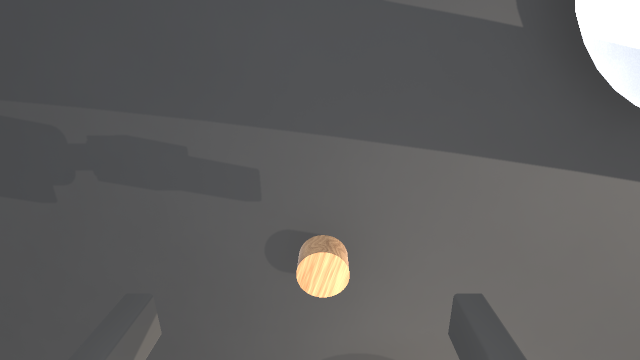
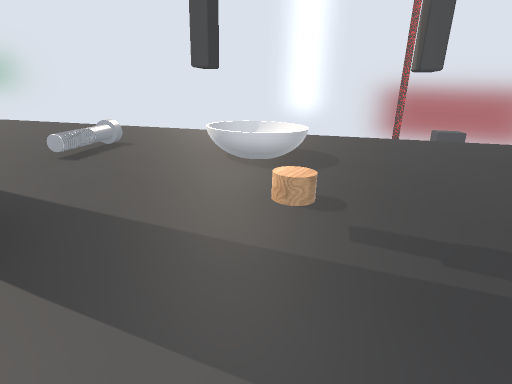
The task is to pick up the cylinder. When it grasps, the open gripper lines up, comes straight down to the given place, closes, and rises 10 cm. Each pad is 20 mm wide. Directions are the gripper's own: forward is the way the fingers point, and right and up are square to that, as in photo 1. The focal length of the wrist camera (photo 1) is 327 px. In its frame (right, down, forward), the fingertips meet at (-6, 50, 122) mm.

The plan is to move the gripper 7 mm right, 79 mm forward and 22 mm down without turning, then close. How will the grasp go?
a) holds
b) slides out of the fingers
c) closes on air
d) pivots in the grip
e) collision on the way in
a

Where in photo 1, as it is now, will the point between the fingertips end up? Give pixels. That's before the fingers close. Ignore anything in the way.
(323, 251)

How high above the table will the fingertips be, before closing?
7 mm
